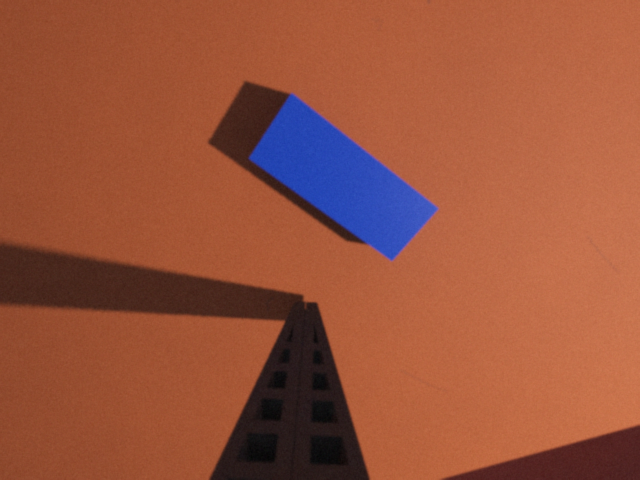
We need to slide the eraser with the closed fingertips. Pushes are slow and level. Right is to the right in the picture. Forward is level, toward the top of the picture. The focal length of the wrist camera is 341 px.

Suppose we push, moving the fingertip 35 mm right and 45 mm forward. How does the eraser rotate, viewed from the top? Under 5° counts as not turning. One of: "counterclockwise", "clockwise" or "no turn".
counterclockwise

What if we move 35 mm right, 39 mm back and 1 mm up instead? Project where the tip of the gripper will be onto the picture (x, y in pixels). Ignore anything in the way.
(389, 396)

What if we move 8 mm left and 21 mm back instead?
(285, 360)
